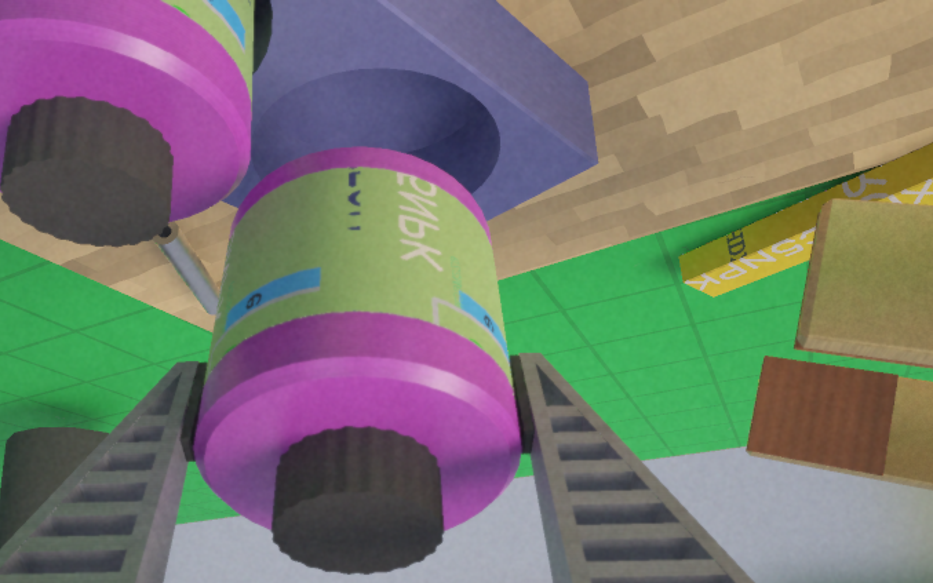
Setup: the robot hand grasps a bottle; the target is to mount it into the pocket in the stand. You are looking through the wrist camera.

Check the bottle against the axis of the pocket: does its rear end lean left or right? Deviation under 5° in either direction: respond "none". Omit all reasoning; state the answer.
none

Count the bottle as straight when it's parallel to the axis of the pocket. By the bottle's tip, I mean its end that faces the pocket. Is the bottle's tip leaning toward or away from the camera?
It's leaning away from the camera.

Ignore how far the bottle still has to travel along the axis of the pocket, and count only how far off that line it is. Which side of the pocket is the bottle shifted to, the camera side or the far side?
The camera side, 20.5 mm.

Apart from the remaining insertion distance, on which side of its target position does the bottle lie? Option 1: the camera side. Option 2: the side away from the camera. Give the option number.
1

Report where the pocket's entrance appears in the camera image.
[376, 158]

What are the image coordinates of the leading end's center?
[360, 255]

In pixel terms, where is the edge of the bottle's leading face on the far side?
[363, 338]

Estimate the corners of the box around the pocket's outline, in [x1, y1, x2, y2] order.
[250, 68, 500, 224]

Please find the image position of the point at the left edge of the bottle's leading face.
[240, 257]

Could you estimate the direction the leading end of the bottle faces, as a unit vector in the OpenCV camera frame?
[-0.01, -0.79, 0.61]

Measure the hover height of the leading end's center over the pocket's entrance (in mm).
39.3 mm

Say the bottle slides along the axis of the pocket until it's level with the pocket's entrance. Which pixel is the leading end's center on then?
[356, 104]
